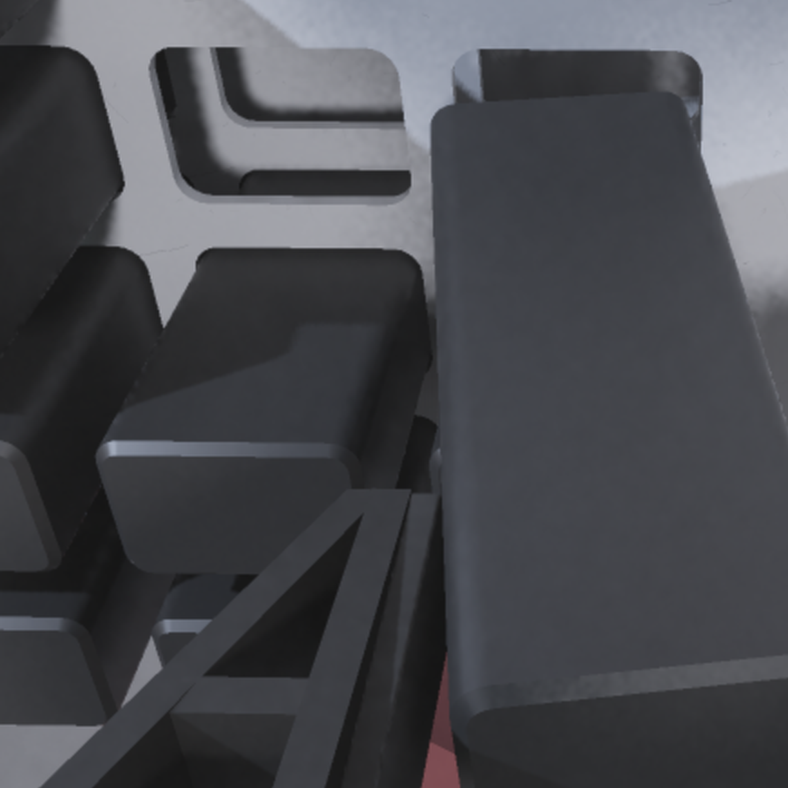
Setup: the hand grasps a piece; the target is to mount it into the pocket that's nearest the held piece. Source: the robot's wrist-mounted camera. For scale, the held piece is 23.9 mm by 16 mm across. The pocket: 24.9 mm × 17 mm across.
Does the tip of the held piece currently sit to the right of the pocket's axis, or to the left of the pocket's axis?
Left
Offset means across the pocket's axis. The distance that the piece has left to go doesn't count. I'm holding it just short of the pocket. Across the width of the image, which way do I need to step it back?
To the right.
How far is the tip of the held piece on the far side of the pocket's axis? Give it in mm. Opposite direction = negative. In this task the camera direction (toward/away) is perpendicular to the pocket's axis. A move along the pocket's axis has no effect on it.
-0.2
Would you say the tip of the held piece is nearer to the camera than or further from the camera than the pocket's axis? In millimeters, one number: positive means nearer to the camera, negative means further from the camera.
0.2
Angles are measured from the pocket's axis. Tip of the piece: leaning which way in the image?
Left
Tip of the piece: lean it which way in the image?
Right
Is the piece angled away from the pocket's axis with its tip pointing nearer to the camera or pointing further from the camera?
Nearer
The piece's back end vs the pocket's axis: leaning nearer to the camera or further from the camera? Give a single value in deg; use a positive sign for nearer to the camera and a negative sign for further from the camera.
-2.7
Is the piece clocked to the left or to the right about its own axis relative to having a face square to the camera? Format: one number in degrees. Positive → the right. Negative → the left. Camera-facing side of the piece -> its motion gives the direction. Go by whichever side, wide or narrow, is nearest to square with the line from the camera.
6.1
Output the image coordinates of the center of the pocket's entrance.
(579, 131)
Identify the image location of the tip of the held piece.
(561, 169)
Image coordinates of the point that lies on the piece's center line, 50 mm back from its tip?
(623, 541)
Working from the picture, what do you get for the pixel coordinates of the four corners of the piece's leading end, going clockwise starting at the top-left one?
(437, 109), (677, 94), (674, 225), (452, 240)
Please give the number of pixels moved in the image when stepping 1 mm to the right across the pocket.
9.9
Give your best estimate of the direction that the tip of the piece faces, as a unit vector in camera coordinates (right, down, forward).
[-0.13, -0.68, 0.73]
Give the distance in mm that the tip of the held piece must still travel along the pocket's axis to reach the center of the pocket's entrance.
9.5 mm
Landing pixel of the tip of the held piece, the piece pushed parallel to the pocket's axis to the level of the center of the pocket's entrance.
(568, 127)
